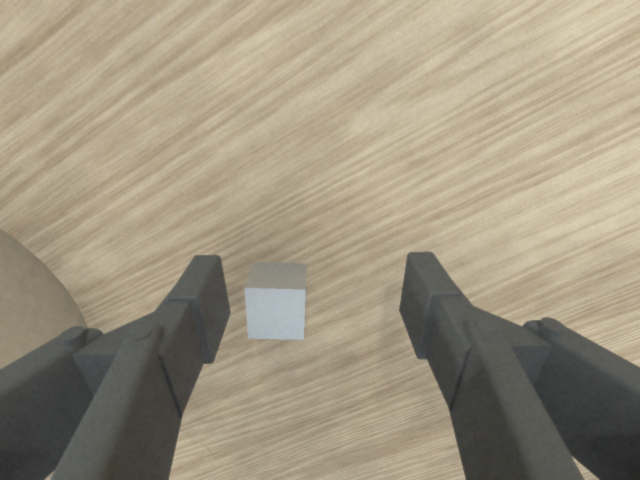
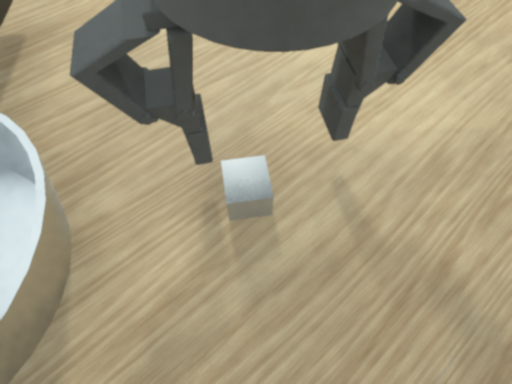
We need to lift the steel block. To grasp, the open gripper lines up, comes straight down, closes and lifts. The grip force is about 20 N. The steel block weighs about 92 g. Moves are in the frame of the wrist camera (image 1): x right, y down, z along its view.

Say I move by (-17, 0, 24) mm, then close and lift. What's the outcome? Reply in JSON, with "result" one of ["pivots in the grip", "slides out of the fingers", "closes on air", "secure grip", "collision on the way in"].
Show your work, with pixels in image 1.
Open fingertips: (203, 278) and (348, 276)
Their height above the table: 5 mm
Way in: clear.
The fingers overlap it by 14 mm from their tips.
Width at the pads: 23 mm
Once gripped, the pads press on it head-on.
Weight: about 92 g
Center of mass: (277, 300), 8 mm horizontally from the middle of where it's gripped
The pads can hold that.
Answer: {"result": "secure grip"}
